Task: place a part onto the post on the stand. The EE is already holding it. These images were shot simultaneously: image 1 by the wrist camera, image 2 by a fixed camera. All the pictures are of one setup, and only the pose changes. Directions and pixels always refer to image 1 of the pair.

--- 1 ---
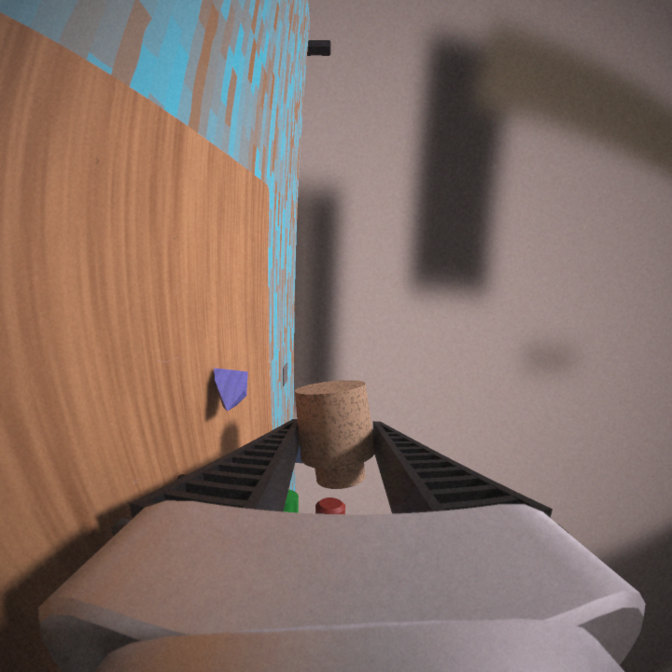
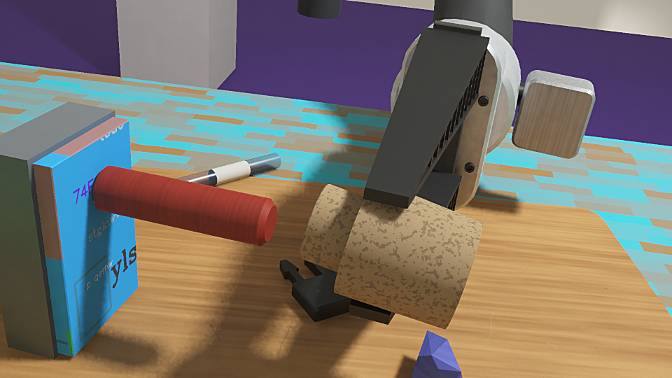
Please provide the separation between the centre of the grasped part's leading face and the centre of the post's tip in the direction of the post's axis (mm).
15

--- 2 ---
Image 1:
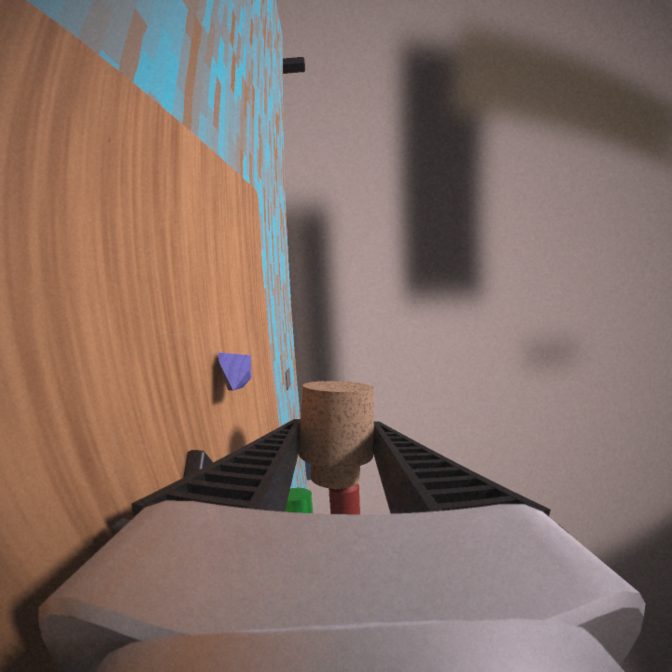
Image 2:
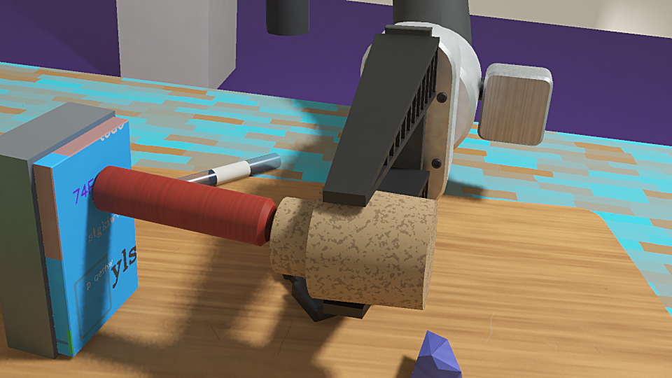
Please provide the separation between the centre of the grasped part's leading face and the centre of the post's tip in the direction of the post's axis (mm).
4
